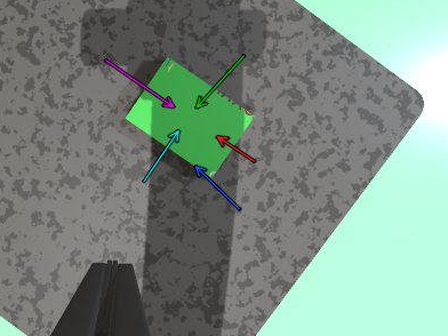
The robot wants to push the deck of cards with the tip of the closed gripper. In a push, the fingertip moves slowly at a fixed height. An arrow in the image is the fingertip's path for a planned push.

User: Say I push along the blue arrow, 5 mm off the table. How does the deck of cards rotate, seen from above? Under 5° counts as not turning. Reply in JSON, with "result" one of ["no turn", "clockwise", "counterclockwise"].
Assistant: {"result": "clockwise"}
